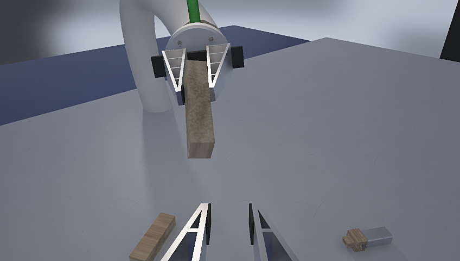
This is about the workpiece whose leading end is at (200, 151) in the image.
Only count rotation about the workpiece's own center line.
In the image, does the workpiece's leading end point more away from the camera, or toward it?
Toward
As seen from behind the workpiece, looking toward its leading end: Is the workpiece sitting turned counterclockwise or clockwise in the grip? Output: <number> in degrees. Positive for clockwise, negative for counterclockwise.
-13.5
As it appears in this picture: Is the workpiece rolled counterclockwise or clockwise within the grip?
Clockwise
